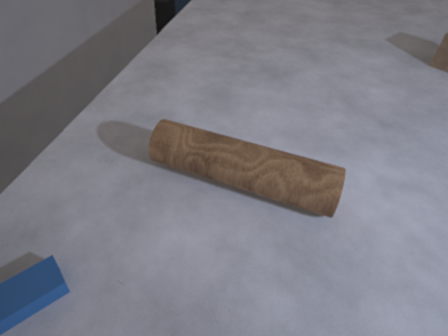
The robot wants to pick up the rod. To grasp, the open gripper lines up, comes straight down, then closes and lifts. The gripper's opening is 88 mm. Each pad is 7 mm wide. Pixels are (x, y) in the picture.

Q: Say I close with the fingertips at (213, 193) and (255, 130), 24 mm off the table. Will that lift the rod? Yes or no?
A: Yes
